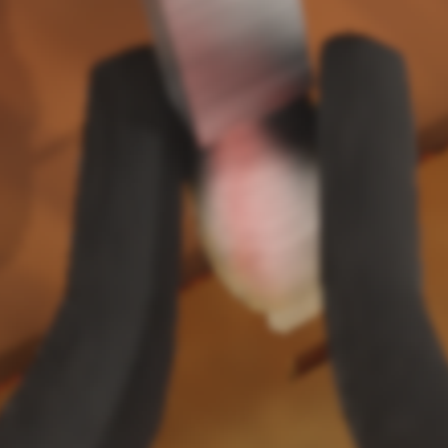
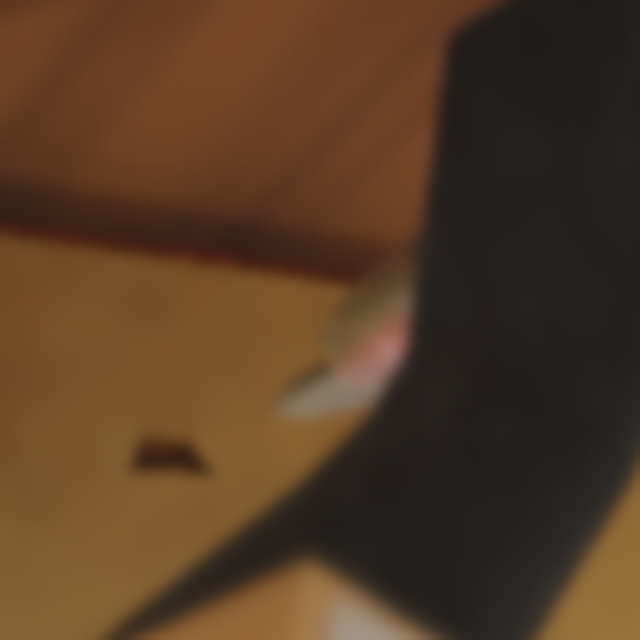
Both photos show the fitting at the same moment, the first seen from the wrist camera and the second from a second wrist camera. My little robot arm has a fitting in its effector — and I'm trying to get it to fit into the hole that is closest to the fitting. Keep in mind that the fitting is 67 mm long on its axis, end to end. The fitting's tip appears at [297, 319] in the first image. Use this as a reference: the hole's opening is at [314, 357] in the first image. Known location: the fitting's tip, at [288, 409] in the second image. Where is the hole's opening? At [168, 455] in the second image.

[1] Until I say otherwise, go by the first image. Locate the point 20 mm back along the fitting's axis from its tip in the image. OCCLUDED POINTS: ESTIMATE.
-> [257, 151]

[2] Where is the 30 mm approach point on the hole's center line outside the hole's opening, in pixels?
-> [261, 136]

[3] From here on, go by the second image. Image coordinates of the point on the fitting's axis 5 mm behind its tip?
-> [370, 361]

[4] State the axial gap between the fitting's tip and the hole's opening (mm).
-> 8

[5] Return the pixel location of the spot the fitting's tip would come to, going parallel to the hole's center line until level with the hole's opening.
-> [159, 475]

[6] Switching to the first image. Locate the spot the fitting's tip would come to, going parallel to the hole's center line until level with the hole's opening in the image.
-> [311, 373]

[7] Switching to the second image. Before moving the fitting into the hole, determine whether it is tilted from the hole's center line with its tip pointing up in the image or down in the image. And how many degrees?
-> 3 degrees down

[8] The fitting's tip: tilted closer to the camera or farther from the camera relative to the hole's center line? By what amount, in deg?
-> 3 degrees closer

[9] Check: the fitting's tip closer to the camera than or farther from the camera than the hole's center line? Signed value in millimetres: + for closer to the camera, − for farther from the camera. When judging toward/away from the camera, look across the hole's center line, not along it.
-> 1

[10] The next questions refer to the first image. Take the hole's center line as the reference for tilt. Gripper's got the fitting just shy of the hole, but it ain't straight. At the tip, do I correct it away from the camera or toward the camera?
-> Away
